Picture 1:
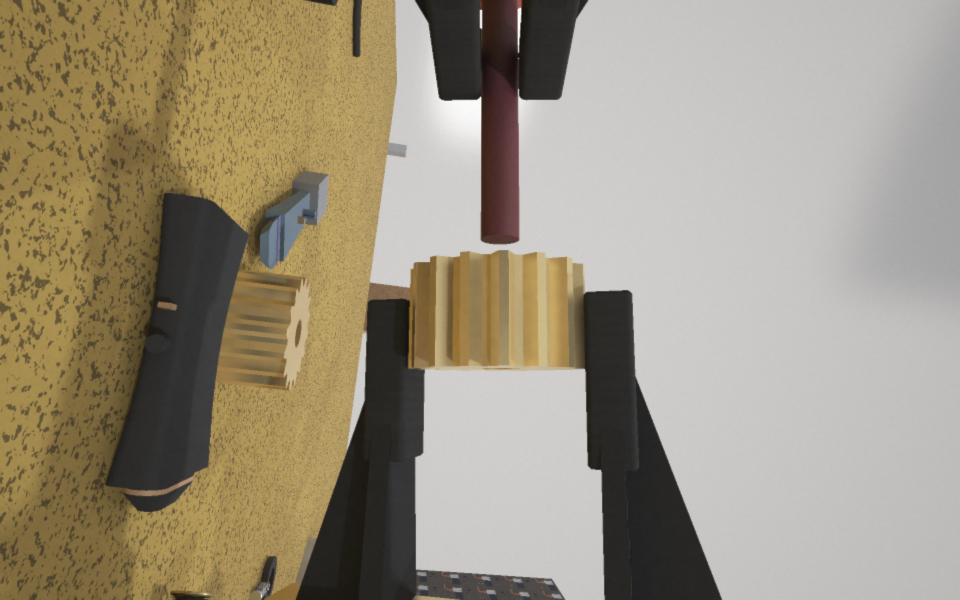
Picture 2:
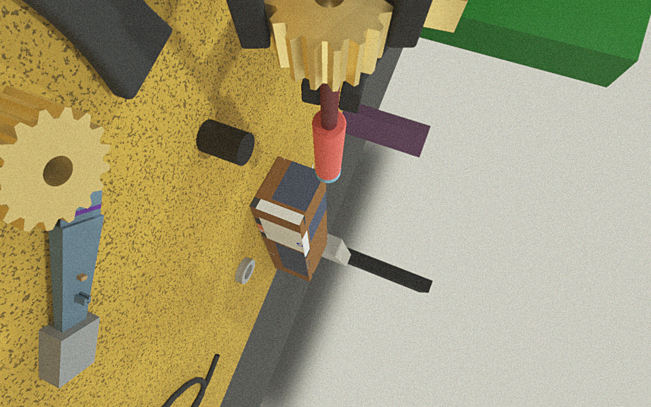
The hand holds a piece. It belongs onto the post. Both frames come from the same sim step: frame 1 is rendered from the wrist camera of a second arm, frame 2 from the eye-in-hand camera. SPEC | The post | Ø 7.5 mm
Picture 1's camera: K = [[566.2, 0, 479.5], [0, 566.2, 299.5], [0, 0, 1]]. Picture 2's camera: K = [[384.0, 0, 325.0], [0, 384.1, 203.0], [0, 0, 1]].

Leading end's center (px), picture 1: (497, 270)
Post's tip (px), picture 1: (500, 239)
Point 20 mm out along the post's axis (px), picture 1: (500, 344)
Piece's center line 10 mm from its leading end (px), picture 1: (497, 321)
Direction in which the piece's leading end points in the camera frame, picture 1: [0.00, -0.99, 0.15]
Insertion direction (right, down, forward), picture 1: [0.00, -0.99, 0.15]
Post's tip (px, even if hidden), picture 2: (331, 49)
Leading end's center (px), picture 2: (328, 42)
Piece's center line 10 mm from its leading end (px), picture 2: (328, 18)
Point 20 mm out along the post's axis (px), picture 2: (332, 2)
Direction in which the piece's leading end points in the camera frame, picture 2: [0.00, 0.24, 0.97]
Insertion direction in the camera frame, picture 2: [0.00, 0.24, 0.97]
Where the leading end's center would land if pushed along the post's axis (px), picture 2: (328, 53)
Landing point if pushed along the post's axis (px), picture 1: (497, 242)
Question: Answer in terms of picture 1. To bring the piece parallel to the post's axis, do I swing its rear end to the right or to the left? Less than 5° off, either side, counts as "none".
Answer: none
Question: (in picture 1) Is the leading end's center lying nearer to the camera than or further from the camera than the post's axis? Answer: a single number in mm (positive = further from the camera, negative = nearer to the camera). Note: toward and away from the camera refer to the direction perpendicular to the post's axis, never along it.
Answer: 1.7
